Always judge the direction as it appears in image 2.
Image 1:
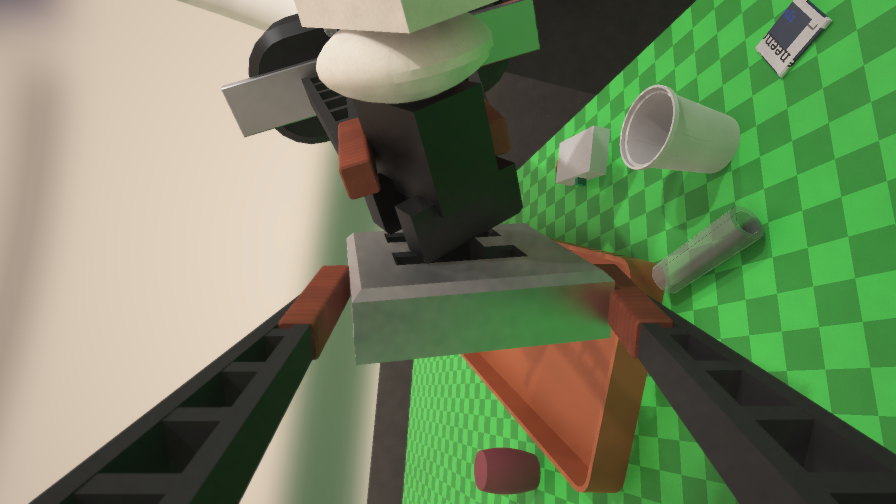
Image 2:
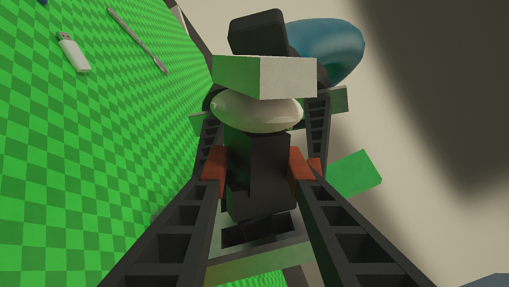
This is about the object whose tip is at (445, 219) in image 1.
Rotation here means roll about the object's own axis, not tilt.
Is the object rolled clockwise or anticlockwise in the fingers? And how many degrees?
21° anticlockwise
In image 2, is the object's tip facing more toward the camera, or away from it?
away
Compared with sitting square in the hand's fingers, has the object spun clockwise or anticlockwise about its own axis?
anticlockwise
